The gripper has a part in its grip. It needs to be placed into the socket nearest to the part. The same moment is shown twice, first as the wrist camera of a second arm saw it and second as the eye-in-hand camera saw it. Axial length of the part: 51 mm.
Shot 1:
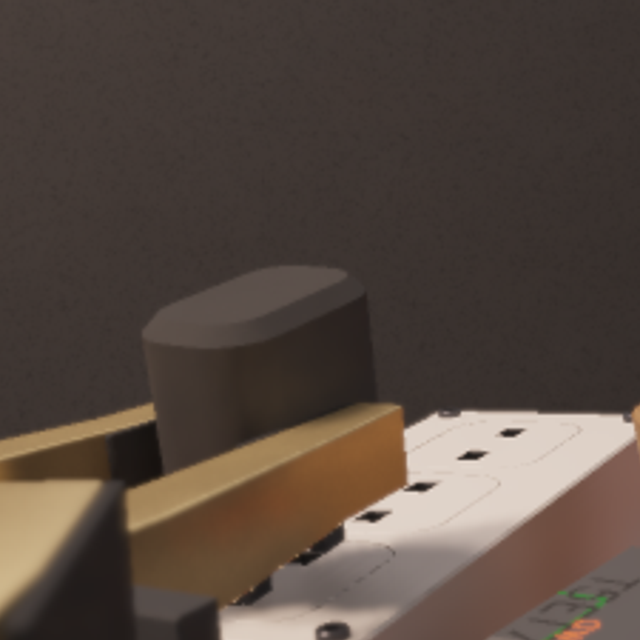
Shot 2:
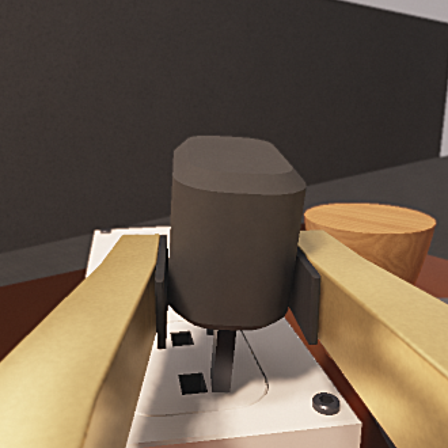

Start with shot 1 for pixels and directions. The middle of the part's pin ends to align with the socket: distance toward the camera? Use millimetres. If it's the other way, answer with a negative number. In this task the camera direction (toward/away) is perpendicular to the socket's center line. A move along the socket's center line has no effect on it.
-7.3

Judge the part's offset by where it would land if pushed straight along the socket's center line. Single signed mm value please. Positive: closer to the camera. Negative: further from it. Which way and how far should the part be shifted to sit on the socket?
-7.3

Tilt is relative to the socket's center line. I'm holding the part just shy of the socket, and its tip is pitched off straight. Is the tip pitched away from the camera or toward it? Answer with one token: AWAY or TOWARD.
AWAY

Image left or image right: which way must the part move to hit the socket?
Image left

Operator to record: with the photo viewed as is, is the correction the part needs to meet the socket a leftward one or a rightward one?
Leftward

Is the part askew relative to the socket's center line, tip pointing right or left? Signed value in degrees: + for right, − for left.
1

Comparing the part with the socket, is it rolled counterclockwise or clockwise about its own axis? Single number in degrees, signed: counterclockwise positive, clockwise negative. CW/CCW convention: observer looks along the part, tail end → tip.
-6

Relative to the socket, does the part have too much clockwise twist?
Yes.
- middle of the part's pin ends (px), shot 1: [291, 571]
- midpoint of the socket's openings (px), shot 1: [273, 576]
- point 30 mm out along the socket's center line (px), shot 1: [254, 417]
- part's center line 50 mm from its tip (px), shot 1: [256, 301]
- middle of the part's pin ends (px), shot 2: [216, 354]
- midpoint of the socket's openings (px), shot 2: [186, 358]
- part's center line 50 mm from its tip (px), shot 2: [234, 158]
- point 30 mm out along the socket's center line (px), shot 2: [184, 247]
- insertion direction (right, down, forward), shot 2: [0.01, 0.97, 0.25]
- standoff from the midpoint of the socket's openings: 2.8 mm
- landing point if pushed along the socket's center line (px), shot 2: [216, 365]
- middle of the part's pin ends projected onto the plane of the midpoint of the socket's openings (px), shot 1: [293, 586]

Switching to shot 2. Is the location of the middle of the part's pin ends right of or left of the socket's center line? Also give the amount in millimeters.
right, 7.5 mm
